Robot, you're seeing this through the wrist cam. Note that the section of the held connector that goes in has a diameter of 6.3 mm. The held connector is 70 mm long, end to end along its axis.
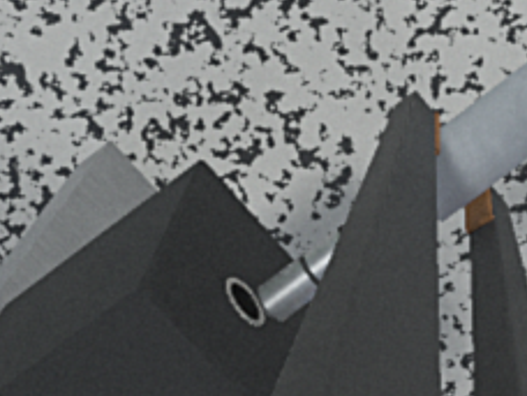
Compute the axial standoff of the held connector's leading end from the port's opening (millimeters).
1.9 mm
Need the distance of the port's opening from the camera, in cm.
18.0 cm
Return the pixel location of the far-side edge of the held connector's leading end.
(270, 304)
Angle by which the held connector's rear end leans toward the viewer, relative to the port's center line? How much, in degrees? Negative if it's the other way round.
-3
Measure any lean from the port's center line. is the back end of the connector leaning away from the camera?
yes
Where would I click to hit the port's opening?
(245, 301)
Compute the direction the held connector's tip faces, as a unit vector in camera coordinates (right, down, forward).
[-0.79, 0.60, 0.08]
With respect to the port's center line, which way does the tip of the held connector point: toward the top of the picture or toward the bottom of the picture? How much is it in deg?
Down, 1 degree
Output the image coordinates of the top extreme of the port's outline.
(232, 283)
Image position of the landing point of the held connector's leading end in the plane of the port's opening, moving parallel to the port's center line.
(257, 314)
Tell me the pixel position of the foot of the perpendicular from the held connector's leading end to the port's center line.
(255, 294)
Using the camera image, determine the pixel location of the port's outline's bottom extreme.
(258, 319)
